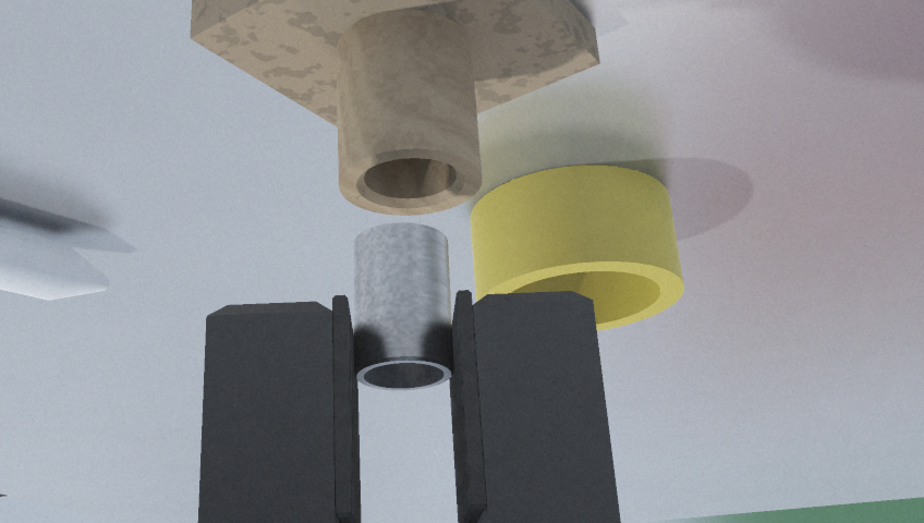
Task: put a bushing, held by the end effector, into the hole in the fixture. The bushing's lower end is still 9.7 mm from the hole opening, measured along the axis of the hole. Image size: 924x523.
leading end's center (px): (400, 244)
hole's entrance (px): (410, 184)
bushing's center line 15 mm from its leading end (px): (403, 364)
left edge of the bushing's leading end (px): (353, 245)
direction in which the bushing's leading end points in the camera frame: [-0.05, -0.91, 0.42]
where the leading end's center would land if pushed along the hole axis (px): (397, 172)
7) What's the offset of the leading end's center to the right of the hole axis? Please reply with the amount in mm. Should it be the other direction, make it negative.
-2
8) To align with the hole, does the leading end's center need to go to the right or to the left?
right
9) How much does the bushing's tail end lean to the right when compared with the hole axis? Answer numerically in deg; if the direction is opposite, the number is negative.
-1.0
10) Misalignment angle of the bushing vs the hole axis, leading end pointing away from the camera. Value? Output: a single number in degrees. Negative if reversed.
2.5
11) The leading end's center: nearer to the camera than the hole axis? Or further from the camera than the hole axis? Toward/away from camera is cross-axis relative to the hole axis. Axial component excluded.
nearer
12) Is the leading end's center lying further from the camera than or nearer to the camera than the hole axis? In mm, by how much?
nearer, 3 mm
